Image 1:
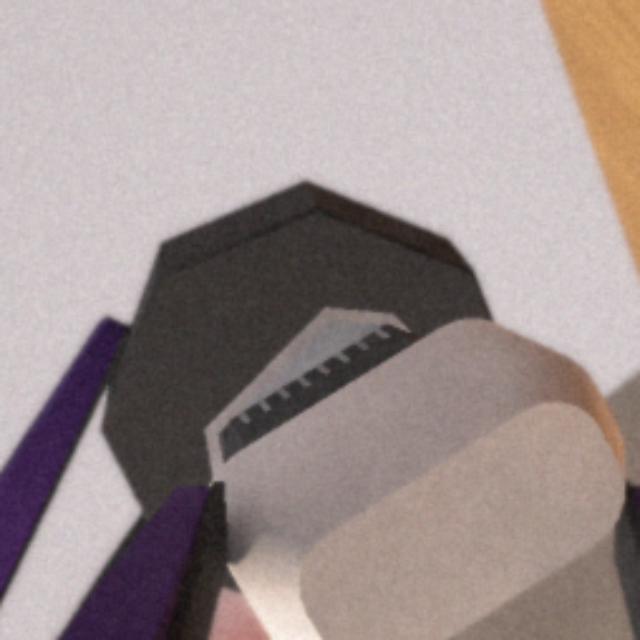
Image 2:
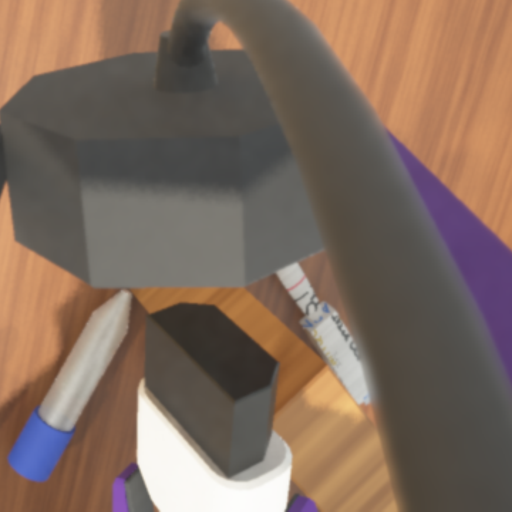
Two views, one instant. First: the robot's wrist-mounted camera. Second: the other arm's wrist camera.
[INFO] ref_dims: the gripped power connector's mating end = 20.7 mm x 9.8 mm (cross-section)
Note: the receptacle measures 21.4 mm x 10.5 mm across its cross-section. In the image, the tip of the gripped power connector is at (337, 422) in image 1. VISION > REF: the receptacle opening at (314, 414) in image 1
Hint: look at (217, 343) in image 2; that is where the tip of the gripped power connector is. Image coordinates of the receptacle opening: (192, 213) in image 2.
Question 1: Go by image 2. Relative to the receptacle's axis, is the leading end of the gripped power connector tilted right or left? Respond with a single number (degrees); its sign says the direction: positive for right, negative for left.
5.3
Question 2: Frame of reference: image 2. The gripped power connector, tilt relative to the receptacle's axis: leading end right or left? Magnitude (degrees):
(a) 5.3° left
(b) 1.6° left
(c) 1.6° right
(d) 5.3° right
d
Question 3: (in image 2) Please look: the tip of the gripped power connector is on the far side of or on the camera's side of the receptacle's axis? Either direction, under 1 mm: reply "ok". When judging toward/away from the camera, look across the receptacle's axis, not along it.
Far side
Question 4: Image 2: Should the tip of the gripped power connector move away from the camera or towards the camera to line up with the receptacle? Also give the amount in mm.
5 mm towards
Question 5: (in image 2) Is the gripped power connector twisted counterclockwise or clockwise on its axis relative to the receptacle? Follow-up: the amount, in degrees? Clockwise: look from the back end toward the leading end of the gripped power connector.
16.7° clockwise
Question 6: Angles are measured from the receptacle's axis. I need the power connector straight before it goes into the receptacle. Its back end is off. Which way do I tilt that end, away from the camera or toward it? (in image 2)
Toward the camera.
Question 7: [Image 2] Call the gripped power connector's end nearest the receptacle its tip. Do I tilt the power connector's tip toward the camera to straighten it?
No.
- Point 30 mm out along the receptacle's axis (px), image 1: (341, 529)
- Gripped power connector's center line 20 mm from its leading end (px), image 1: (405, 483)
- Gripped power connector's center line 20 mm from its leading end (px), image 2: (209, 452)
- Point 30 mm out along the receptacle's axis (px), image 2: (204, 423)
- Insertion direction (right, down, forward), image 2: [-0.06, -0.94, -0.33]
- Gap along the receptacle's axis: 21 mm
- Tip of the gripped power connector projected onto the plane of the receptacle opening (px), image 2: (210, 196)
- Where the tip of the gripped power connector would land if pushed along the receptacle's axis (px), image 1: (318, 354)
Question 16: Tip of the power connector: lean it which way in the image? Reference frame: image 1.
Right
